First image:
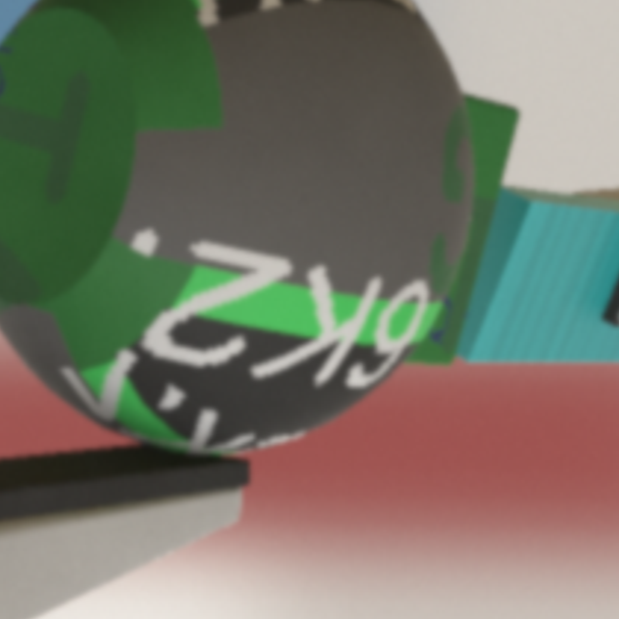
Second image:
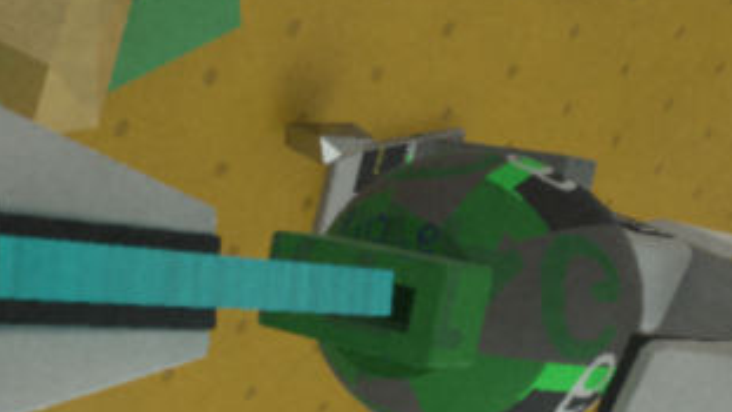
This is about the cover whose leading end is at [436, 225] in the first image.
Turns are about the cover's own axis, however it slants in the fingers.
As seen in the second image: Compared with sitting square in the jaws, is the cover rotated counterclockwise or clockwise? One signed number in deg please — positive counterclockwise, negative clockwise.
11.4

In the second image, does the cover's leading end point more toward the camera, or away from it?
toward
